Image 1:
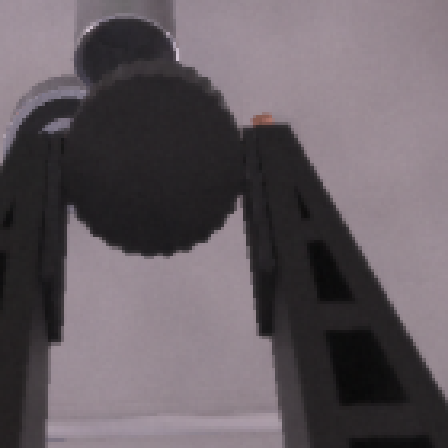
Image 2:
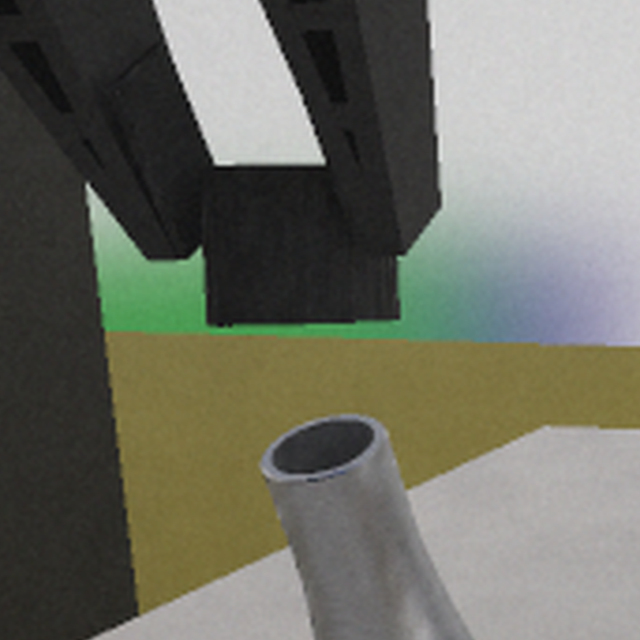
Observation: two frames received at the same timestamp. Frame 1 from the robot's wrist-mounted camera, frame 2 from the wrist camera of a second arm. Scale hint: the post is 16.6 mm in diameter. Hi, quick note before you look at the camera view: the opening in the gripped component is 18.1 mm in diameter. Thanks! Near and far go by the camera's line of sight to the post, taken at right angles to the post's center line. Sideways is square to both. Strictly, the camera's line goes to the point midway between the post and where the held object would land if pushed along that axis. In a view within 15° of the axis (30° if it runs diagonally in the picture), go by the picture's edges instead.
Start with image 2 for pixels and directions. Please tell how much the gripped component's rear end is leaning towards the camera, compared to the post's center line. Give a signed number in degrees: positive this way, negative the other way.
-24
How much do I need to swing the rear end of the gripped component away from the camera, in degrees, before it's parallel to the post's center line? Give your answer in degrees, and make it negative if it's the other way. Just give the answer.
-24
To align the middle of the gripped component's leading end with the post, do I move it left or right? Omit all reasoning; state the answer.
left
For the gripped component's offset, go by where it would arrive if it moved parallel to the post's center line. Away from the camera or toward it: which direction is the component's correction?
Away from the camera.
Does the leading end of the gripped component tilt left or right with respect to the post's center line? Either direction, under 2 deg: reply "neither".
left
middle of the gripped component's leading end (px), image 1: (153, 139)
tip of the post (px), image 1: (125, 60)
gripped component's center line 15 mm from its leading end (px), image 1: (153, 158)
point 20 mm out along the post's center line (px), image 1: (125, 138)
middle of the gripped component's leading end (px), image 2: (305, 323)
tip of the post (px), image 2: (323, 446)
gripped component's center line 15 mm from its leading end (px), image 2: (299, 205)
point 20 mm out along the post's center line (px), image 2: (278, 316)
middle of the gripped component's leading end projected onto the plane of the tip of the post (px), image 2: (347, 449)
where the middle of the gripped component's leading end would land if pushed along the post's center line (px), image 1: (150, 63)
